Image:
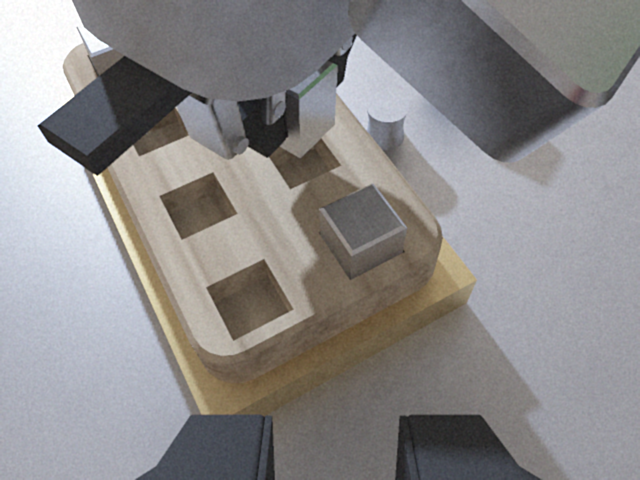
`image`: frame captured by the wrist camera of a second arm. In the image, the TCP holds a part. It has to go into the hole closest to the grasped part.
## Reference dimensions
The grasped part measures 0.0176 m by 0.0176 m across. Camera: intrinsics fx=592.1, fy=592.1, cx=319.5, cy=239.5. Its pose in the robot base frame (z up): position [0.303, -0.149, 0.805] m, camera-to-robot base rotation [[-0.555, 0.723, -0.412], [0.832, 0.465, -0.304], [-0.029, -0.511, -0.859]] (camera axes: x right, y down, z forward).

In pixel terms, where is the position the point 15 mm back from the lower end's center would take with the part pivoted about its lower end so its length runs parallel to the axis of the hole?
[292, 96]
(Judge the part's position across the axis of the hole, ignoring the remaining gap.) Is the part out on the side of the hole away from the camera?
Yes
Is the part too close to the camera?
No.
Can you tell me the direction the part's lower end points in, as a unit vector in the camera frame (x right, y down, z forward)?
[-0.01, 0.57, 0.82]
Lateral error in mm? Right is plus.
-1.4 mm
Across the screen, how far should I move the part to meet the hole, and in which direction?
1.4 mm to the right
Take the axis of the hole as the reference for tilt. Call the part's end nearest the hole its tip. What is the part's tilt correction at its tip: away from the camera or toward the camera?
The tip needs 4° away from the camera.
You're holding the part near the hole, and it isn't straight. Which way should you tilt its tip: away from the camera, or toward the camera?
away
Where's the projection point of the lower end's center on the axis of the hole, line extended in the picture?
[300, 138]
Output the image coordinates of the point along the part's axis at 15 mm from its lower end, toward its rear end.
[294, 93]
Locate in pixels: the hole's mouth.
[302, 157]
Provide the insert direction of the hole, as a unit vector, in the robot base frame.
[0.00, 0.00, -1.00]
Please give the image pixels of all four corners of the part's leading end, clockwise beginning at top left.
[259, 134], [291, 106], [330, 127], [299, 157]
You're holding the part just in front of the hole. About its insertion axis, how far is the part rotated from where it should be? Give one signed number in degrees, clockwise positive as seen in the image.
-24°
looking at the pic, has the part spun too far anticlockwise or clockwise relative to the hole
anticlockwise
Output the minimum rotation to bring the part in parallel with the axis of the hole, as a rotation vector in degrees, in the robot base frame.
[0, 4, 0]
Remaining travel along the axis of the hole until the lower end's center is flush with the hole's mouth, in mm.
9.2 mm
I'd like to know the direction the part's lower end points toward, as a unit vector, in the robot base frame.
[0.08, 0.00, -1.00]
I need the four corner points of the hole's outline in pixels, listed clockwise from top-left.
[263, 149], [313, 127], [341, 165], [290, 189]
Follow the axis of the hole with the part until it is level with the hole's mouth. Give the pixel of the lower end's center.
[297, 149]
